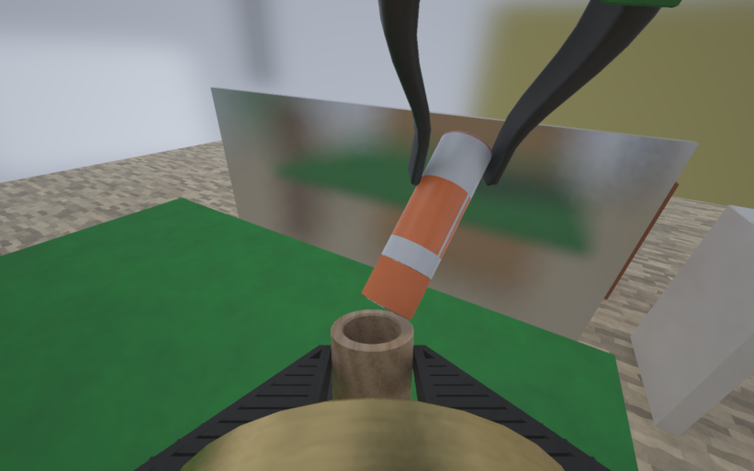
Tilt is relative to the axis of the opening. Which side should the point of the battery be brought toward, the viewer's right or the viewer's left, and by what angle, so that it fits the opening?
The viewer's right, 27°
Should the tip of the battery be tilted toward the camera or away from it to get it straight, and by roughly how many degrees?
Away from the camera, 19°
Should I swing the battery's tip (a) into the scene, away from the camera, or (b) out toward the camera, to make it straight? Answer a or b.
a
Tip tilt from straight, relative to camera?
19° toward the camera.
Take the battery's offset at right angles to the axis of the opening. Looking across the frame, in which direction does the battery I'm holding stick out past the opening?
To the right.
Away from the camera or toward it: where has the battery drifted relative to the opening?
Away from it
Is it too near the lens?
No
